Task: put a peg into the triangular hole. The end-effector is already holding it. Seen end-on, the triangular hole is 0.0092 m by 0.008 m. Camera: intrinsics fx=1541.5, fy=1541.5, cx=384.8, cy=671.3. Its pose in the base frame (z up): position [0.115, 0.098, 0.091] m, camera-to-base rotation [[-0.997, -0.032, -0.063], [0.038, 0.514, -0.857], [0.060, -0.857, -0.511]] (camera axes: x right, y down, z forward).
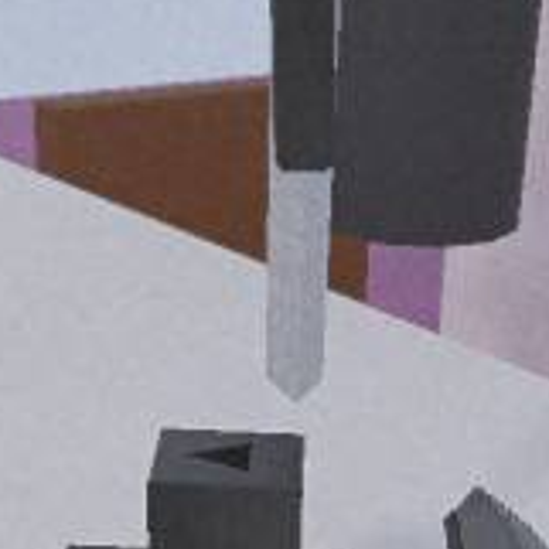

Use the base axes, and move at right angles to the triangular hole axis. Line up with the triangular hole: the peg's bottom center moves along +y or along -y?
+y
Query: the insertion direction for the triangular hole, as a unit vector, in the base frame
[0.00, 0.00, -1.00]
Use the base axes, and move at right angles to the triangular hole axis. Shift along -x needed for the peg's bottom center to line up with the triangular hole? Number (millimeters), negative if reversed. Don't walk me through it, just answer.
-7.9
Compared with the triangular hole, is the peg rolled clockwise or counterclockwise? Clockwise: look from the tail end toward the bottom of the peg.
clockwise
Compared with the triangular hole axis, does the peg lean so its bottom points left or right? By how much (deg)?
0°
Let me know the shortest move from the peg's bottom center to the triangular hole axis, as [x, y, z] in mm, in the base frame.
[7.9, 11.3, 0.0]
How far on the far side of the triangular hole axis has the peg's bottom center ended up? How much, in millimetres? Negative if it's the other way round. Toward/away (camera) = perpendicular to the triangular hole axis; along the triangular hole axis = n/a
11.1
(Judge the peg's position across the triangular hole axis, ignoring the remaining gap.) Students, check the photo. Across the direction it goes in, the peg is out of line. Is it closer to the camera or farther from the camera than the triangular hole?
Farther
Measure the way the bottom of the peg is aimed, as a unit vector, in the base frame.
[0.00, -0.18, -0.98]
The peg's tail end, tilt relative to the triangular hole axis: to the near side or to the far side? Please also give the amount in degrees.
10° to the near side
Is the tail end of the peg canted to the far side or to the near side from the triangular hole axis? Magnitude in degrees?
10° to the near side
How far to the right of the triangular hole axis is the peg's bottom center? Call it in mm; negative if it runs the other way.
8.2
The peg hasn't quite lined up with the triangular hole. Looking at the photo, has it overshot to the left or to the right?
It has overshot to the right.
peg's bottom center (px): (295, 388)
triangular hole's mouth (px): (229, 456)
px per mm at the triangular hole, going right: 8.1
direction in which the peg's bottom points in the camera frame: [-0.07, 0.75, 0.66]
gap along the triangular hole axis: 5.0 mm
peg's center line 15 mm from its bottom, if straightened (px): (298, 273)
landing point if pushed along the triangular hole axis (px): (294, 424)
